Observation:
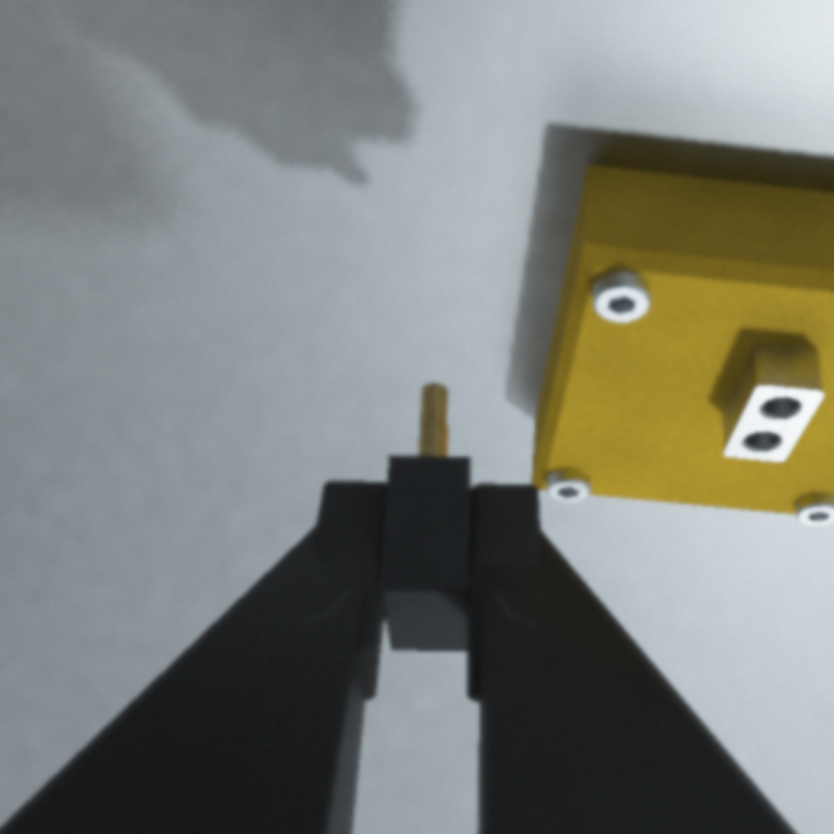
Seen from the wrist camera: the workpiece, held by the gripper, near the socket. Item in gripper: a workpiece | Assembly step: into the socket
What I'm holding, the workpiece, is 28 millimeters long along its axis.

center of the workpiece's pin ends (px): [435, 409]
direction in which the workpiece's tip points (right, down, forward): [0.00, -0.88, 0.47]
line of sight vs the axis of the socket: 57 degrees
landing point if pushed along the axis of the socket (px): [440, 362]
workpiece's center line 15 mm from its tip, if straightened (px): [423, 518]

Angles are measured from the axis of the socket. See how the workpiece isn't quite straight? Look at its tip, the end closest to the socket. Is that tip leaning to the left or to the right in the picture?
Left

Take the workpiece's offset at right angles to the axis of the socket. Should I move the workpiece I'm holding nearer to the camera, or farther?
I should move it farther.

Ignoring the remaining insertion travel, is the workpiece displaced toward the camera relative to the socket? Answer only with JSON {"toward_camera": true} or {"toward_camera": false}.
{"toward_camera": true}

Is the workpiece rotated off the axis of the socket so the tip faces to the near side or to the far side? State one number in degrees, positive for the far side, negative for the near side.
0
